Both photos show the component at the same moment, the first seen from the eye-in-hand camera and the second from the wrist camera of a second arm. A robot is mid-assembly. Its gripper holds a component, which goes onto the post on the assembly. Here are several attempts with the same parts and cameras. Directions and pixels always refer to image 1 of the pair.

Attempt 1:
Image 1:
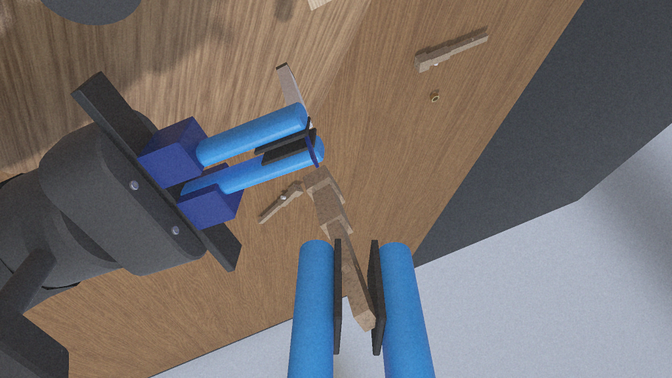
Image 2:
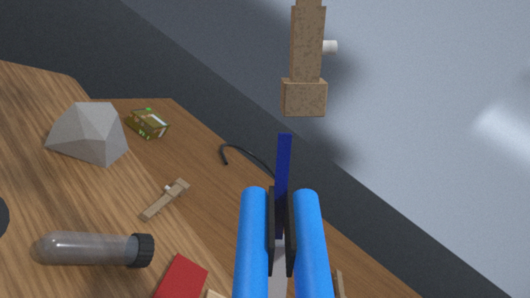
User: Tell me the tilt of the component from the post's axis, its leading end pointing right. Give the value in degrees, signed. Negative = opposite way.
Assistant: 0

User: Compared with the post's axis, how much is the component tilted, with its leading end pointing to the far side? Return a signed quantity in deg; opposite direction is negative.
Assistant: +2

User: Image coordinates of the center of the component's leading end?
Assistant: (321, 183)

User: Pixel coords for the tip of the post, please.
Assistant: (315, 163)

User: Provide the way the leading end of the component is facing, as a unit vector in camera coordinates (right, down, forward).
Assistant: [-0.19, -0.49, 0.85]

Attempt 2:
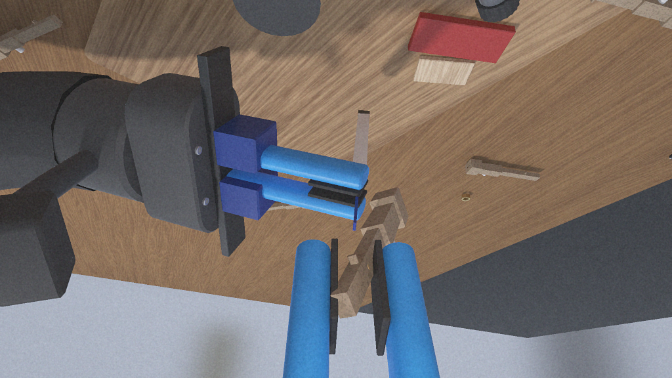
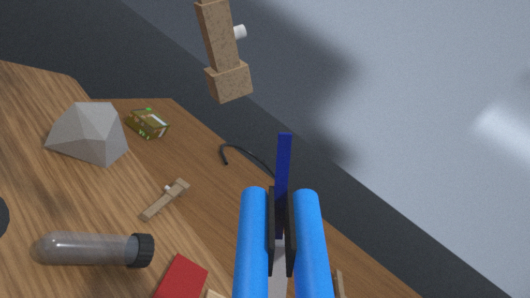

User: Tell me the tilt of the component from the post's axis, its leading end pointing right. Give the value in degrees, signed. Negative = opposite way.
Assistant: +12

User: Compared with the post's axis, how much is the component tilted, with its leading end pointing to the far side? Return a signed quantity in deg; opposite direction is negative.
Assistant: +13

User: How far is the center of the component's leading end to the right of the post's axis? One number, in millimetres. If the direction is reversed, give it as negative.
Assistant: +17.2

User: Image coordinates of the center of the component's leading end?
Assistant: (391, 205)

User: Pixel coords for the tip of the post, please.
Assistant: (354, 227)

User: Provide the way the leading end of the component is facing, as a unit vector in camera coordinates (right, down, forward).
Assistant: [0.29, -0.31, 0.91]

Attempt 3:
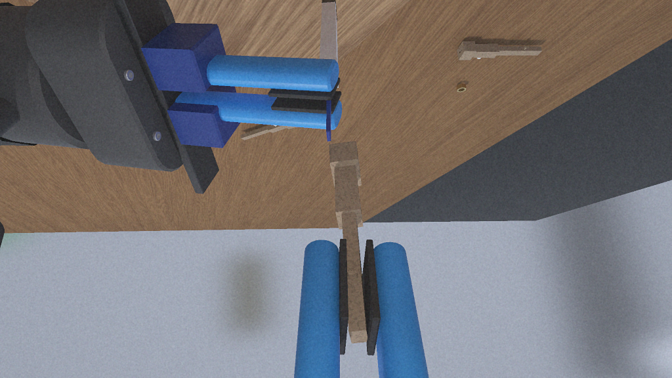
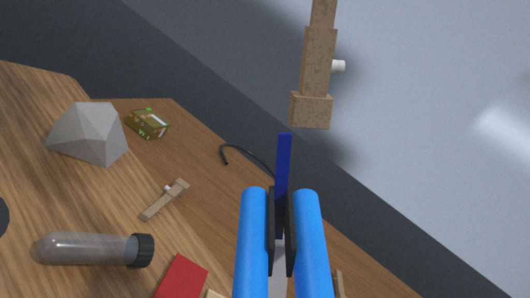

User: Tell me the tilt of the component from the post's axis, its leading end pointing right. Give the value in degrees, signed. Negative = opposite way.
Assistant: -2

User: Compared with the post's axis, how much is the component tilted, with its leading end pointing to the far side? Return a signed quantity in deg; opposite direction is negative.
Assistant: -2

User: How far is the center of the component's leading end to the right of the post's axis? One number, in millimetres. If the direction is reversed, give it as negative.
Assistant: +6.5

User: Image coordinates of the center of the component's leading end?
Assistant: (344, 155)

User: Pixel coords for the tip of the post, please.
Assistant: (328, 136)

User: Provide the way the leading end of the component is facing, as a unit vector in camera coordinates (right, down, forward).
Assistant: [-0.04, -0.71, 0.71]

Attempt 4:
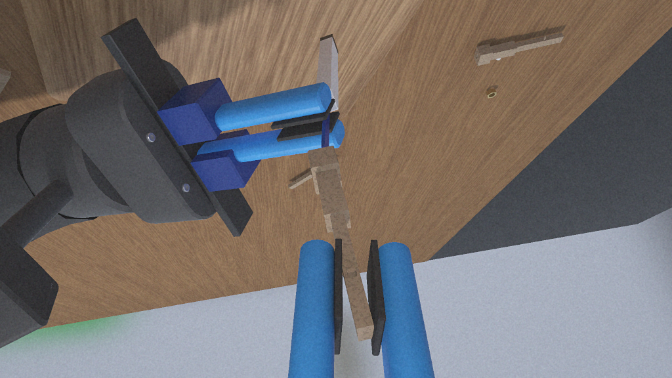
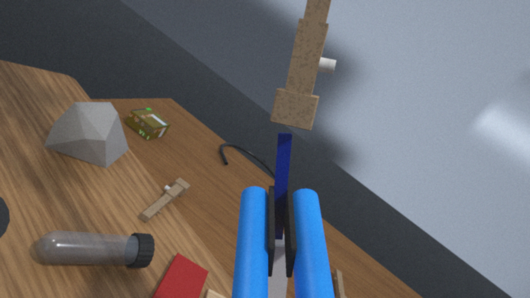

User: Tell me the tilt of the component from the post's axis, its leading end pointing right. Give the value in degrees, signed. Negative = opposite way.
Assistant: -11

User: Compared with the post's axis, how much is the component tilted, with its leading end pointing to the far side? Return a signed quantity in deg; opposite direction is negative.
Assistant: -5

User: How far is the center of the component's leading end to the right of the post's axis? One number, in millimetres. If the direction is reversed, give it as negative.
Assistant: -0.7

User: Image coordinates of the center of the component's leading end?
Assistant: (322, 161)

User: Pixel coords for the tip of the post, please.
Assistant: (324, 151)

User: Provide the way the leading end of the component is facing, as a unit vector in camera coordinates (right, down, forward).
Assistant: [-0.18, -0.66, 0.73]

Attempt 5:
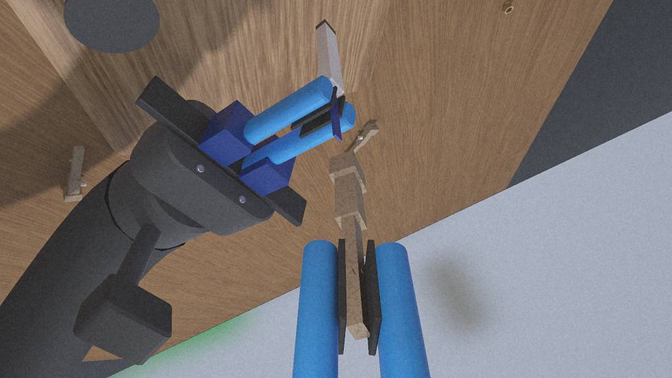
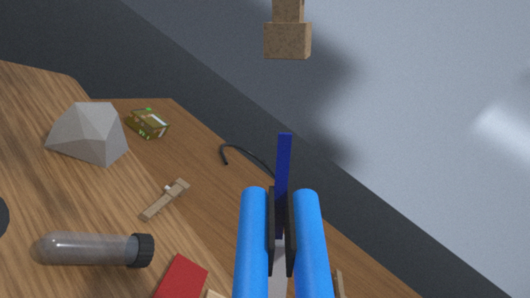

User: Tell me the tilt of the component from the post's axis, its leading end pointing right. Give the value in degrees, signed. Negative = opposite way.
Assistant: +2

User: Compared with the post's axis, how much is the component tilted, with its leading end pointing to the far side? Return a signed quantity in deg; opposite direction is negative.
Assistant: +3

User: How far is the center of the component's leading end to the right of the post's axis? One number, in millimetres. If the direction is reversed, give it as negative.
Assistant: +2.8

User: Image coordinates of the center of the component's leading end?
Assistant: (347, 166)

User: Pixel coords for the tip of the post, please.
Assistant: (337, 138)

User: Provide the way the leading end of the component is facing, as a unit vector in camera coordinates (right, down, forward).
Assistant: [-0.02, -0.62, 0.78]
